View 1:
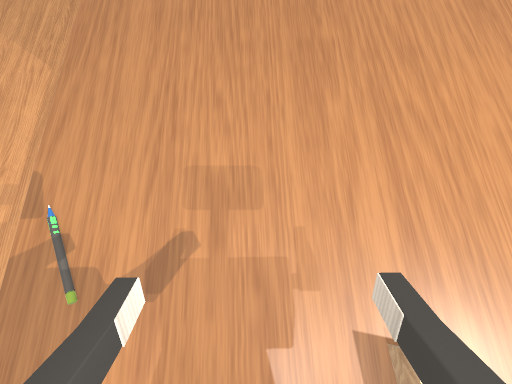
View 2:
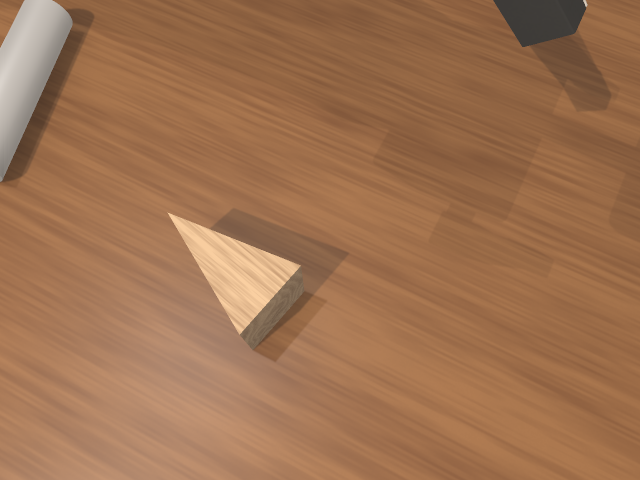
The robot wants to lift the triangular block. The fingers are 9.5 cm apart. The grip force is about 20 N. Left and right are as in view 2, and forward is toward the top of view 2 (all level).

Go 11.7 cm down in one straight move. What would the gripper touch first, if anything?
Nothing
